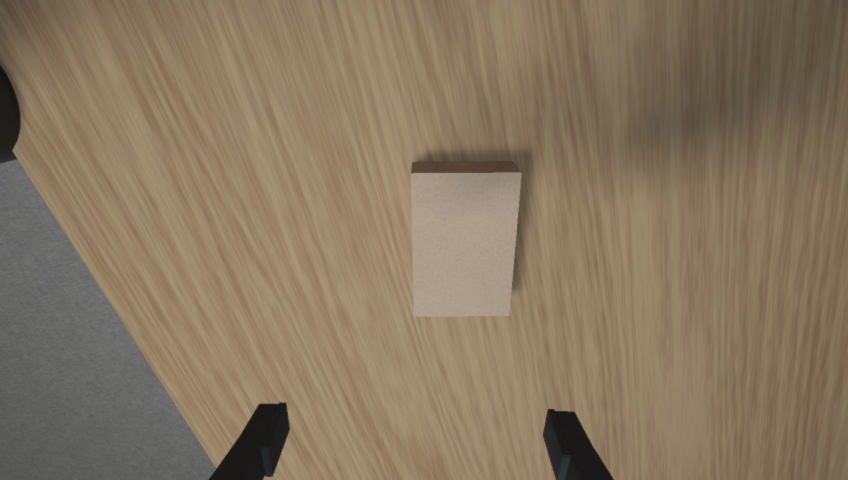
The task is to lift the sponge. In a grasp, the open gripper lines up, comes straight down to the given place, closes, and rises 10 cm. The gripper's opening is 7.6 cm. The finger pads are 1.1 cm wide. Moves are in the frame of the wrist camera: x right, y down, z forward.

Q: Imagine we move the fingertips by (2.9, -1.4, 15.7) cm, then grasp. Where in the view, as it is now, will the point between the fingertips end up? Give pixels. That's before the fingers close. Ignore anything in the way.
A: (464, 298)

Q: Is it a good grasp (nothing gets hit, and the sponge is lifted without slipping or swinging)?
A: Yes

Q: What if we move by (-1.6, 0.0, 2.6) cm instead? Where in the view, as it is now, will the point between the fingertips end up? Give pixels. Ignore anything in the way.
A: (374, 387)

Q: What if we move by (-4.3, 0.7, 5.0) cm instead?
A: (314, 383)

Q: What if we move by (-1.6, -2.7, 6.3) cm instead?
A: (382, 299)

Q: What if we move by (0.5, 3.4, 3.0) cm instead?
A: (431, 476)

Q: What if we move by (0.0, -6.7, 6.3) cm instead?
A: (419, 207)

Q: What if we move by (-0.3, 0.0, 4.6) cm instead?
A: (410, 371)

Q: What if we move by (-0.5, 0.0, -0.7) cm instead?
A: (399, 428)

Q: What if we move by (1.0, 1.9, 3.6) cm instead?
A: (445, 428)
